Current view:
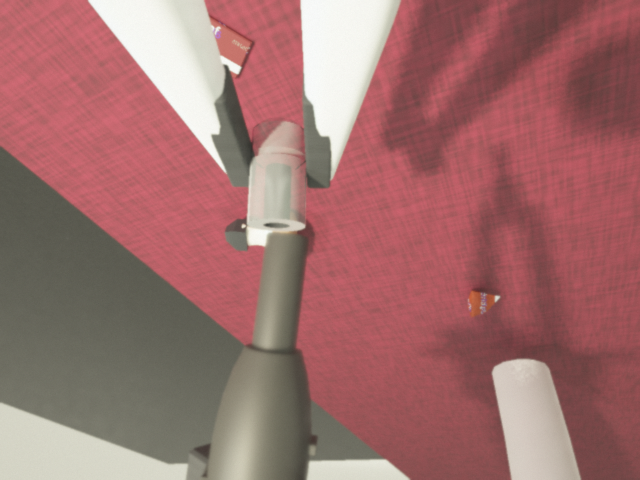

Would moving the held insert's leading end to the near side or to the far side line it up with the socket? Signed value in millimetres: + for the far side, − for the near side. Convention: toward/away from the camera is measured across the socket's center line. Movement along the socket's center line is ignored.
+48.0

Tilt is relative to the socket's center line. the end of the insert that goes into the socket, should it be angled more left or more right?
left

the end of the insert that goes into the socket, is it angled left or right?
right

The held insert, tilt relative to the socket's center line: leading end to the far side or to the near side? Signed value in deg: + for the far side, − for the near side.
-5

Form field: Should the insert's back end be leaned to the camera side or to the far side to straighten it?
The back end should be leaned 5° to the camera side.

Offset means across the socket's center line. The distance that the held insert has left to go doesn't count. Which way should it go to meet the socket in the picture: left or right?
Left

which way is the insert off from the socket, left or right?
right
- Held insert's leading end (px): (288,235)
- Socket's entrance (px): (276,225)
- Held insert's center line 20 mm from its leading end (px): (271,370)
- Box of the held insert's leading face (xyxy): [266, 231, 309, 238]
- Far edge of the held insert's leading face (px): (287,237)
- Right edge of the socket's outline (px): (289,226)
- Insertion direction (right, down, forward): [0.02, -0.98, 0.18]
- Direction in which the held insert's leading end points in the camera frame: [0.11, -0.99, 0.11]
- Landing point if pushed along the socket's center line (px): (290,160)
